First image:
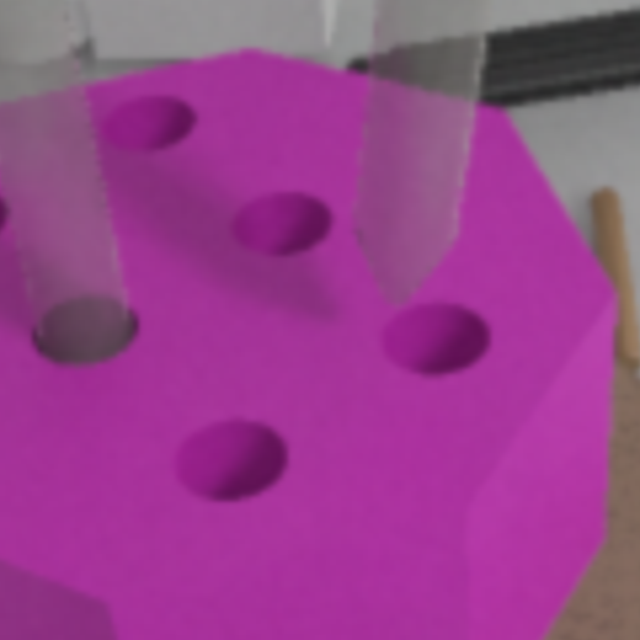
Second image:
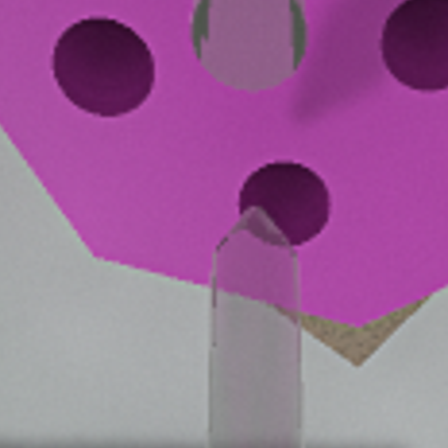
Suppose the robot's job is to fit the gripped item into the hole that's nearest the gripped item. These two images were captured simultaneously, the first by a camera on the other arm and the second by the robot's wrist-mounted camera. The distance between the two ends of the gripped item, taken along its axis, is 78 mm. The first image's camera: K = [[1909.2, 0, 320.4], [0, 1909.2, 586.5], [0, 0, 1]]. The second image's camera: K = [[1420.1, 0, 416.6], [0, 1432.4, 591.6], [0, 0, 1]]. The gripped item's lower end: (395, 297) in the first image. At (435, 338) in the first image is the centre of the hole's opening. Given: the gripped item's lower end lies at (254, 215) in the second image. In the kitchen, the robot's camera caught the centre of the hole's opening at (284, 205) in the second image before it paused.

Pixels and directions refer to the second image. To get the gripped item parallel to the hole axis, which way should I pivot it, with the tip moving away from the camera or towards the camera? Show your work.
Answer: Tip at (254, 215)
30 mm back along its center line: (255, 381)
If it were straight, that would be at (256, 349)
The difference has a component of 33.4 px away from the camera
At about 7.43 px/mm, that's 33.4 / 7.43 = 4.5 mm
Its back end leans asin(4.5 / 30) = 9° that way, so its tip points towards the camera
=> away
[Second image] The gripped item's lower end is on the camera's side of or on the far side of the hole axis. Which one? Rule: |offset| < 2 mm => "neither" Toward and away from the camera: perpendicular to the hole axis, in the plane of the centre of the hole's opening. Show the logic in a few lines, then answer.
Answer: The second image: tip at (254, 215), hole at (284, 205)
The first image: tip at (395, 297), hole at (435, 338)
Let g be the gap along the axis, d the offset away from the second image's camera, and s the offset to the right in the second image
s ≈ -3.9 mm
In the second image it looks 1.1 mm out along the axis: 0.48 g + 0.88 d + 0.02 s = 1.1
In the first image it looks 4.6 mm out along the axis: 0.75 g - 0.13 d + 0.64 s = 4.6
Solving: g = 8.9 mm, d = -3.5 mm
=> camera's side
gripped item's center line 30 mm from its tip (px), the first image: (425, 62)
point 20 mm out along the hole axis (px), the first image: (429, 193)
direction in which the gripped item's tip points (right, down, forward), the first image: [-0.07, 0.63, 0.77]
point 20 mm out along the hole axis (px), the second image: (288, 285)
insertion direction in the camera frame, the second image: [-0.09, -0.69, 0.72]
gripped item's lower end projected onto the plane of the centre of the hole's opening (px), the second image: (254, 181)
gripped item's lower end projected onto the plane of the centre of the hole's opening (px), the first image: (399, 359)
